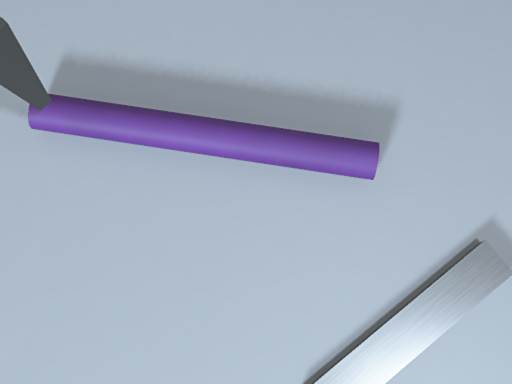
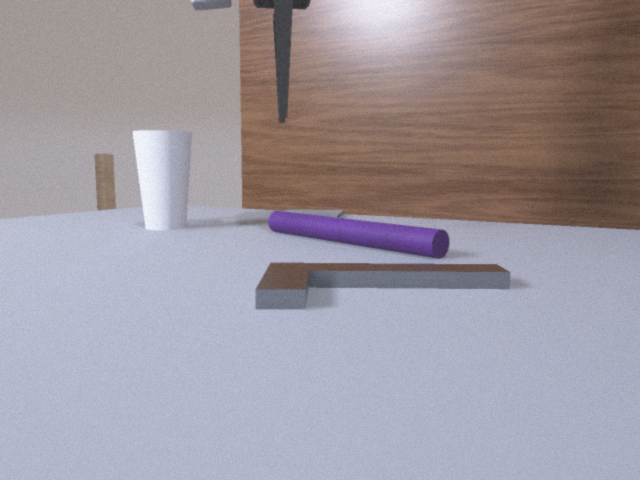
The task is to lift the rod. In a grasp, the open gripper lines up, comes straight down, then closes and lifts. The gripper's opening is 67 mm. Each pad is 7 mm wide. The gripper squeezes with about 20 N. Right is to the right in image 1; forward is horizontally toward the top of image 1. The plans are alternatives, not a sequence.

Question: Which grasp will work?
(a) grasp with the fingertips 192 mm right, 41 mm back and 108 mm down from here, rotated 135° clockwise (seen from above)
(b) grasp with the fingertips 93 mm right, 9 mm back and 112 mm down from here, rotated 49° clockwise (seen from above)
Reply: (b)

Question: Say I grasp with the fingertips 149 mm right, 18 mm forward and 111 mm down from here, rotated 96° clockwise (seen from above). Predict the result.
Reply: A finger hits the rod on the way in.

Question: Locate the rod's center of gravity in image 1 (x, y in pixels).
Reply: (203, 135)

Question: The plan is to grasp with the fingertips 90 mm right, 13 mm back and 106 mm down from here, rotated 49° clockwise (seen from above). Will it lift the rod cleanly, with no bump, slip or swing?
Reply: Yes.

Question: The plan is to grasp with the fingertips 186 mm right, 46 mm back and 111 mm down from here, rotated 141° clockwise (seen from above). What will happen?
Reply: The fingers miss it, and close on air.

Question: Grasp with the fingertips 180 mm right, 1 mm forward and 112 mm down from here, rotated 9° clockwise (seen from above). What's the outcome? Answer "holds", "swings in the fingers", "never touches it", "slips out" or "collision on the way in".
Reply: collision on the way in

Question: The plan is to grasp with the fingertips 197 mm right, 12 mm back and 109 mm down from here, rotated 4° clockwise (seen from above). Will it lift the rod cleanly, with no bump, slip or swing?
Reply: No.

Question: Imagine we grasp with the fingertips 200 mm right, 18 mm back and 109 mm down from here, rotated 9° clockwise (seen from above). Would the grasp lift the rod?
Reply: No

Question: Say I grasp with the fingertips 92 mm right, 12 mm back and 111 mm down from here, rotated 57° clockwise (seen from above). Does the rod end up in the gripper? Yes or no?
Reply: Yes

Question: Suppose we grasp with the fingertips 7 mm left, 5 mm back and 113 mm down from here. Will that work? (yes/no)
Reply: no

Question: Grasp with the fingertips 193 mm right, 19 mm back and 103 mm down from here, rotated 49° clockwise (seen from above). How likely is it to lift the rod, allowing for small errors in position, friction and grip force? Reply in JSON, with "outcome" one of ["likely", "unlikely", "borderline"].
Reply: {"outcome": "borderline"}
